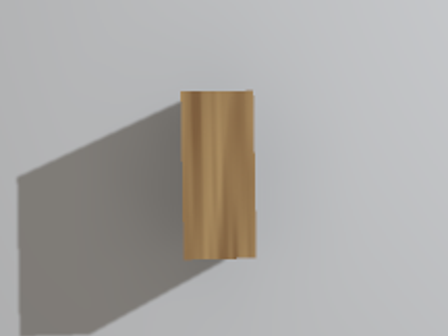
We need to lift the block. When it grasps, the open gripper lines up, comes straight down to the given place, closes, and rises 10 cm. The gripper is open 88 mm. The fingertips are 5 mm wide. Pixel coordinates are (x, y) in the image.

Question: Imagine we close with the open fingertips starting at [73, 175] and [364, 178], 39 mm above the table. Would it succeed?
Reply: No.
